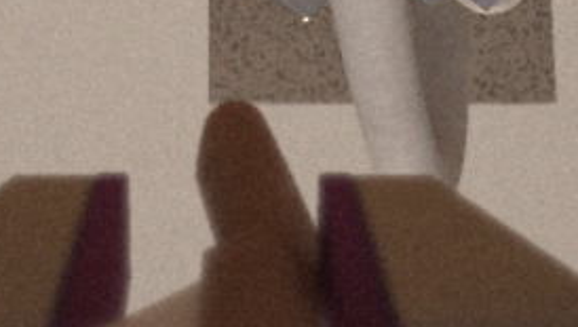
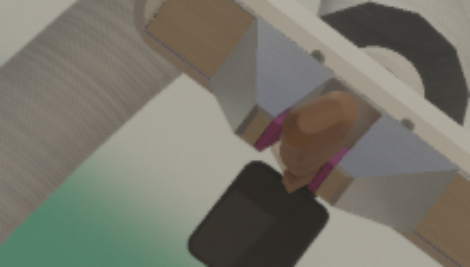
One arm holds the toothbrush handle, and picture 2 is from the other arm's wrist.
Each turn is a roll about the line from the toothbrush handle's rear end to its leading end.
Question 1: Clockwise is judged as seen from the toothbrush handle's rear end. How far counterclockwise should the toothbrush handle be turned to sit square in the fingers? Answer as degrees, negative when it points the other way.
-26

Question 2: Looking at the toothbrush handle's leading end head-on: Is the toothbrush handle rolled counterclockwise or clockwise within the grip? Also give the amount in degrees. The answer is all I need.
Clockwise, 26 degrees
